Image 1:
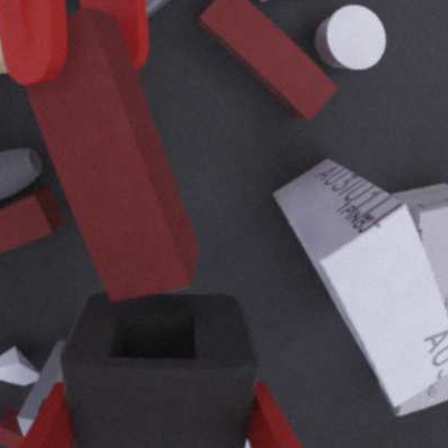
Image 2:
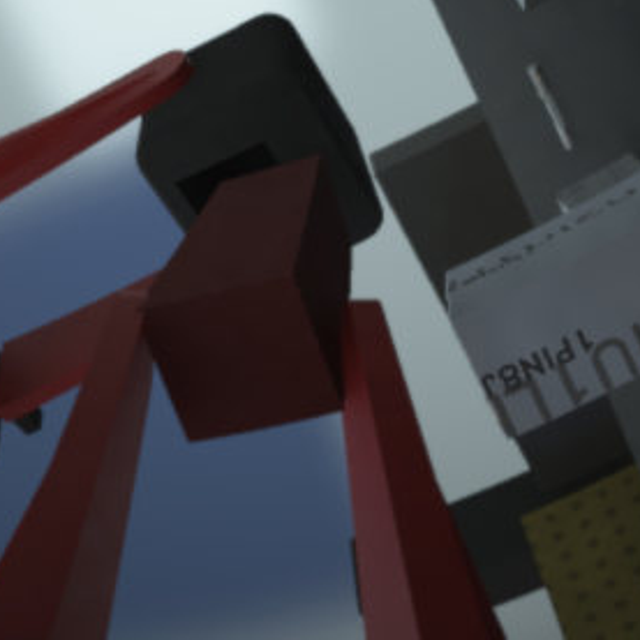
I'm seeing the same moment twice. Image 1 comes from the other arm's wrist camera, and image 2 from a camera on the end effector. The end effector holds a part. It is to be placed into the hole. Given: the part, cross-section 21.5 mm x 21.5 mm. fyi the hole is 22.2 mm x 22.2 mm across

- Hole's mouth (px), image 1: [155, 334]
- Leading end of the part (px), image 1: [157, 274]
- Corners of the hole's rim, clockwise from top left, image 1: [119, 312], [195, 314], [199, 359], [107, 356]
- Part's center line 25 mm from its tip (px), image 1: [125, 192]
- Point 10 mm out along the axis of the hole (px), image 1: [155, 302]
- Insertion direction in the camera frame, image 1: [0.01, 0.99, 0.14]
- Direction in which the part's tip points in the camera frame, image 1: [0.33, 0.93, 0.14]
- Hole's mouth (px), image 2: [243, 198]
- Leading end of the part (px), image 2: [286, 215]
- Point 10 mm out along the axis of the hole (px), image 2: [245, 223]
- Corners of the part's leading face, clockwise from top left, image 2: [221, 182], [320, 153], [352, 246], [253, 273]
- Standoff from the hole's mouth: 14 mm
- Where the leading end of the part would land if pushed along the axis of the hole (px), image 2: [281, 182]
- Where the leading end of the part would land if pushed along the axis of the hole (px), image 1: [158, 316]
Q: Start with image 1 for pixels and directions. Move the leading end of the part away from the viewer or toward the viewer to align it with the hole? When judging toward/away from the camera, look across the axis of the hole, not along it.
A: Toward
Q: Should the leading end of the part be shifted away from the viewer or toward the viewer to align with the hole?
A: Toward
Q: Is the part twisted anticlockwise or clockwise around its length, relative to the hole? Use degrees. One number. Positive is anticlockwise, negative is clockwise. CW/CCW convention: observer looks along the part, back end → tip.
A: -9
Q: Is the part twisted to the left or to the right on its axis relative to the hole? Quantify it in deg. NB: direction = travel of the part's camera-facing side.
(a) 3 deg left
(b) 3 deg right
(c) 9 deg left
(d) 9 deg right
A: c
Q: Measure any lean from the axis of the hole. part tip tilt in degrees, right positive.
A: 19
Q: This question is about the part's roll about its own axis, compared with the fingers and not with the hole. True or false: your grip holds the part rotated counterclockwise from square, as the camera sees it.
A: True
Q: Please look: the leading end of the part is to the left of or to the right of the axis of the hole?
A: Right
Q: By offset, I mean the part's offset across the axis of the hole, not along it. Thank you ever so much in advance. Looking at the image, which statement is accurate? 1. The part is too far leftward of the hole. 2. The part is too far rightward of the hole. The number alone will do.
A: 2
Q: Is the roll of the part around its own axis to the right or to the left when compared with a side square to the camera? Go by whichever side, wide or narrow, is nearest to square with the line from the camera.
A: Left
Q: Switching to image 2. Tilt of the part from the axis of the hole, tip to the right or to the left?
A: Right
